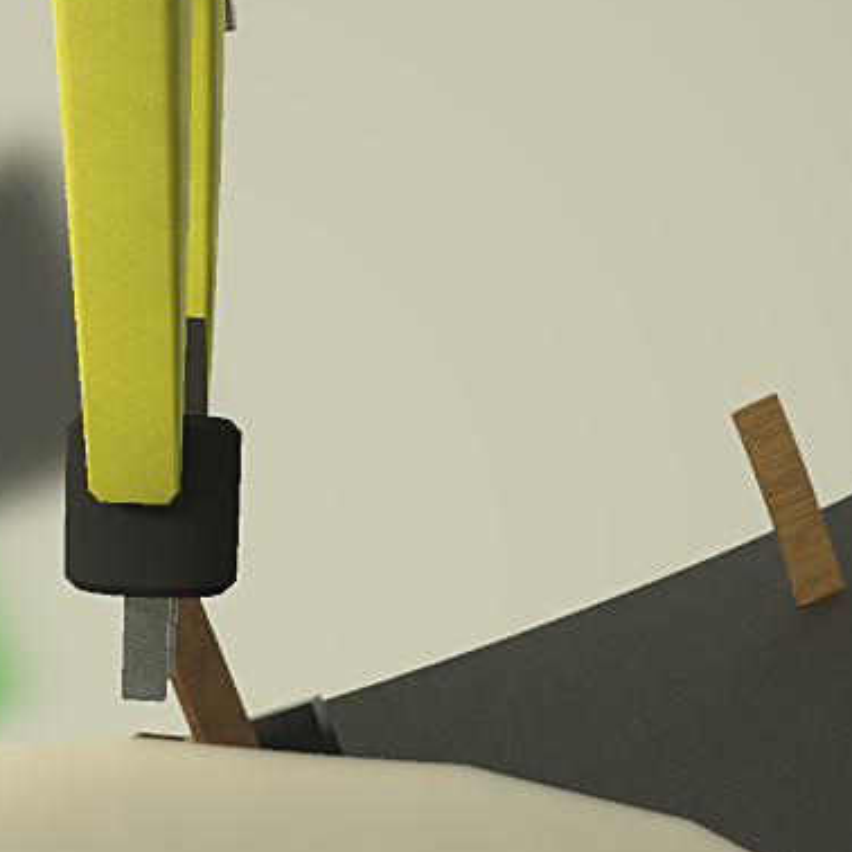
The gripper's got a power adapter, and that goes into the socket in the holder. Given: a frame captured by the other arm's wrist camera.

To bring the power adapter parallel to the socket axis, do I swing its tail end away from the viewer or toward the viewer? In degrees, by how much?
away, 4°
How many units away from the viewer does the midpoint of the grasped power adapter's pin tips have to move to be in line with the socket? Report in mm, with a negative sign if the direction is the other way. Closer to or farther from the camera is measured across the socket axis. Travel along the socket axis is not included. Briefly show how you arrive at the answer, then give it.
Leading end at [149, 688], socket at [150, 747]
Gap along the axis ≈ 9.8 mm
Pushed straight in, it lands at [147, 750]
Its miss has a component of 3.5 px toward the viewer
Scale that way ≈ 1.77 px/mm
Offset = 3.5 / 1.77 = 2.0 mm
Answer: 2.0
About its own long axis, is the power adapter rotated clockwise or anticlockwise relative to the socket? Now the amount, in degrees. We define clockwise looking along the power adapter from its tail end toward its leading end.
anticlockwise, 10°
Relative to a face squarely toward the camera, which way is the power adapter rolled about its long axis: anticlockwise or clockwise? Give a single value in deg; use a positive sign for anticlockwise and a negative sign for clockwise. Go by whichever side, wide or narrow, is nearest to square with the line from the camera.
-6
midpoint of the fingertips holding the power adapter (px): [155, 489]
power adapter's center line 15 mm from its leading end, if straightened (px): [151, 589]
